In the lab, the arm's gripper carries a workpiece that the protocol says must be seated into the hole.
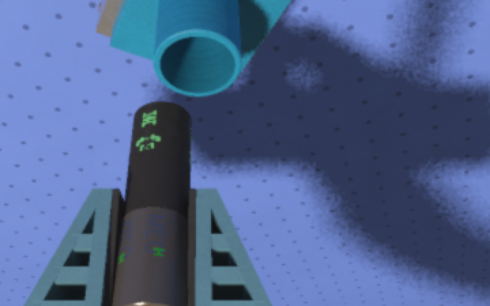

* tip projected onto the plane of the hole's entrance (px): (163, 116)
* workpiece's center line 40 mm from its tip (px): (152, 270)
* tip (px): (162, 120)
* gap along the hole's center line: 1 mm
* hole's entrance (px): (197, 66)
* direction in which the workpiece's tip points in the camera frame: [0.00, -0.80, 0.60]
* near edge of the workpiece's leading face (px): (163, 100)

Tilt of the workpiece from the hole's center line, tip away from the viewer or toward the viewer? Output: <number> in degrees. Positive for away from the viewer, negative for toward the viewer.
0
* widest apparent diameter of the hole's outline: 75 px
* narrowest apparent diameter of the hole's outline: 56 px

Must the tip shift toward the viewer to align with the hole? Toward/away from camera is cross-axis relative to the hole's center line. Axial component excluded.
yes

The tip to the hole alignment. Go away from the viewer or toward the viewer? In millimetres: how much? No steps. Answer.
toward, 17 mm
